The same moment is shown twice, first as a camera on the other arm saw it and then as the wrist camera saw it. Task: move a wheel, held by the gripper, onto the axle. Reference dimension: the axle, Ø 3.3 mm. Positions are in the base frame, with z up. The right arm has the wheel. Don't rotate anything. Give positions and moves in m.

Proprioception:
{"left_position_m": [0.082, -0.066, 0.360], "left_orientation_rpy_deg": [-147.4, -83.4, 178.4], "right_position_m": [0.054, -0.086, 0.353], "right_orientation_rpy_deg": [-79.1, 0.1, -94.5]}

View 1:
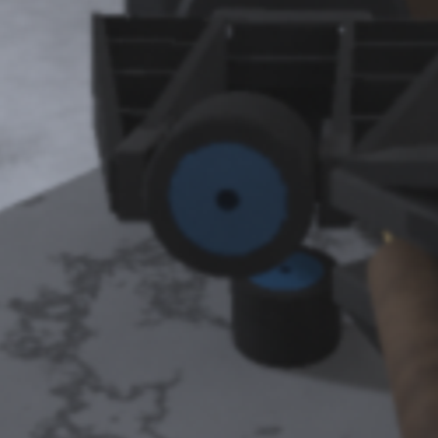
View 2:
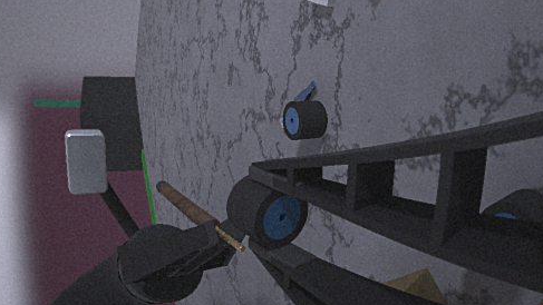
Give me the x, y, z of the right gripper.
[0.054, -0.086, 0.353]
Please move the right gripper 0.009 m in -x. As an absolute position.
[0.045, -0.086, 0.353]
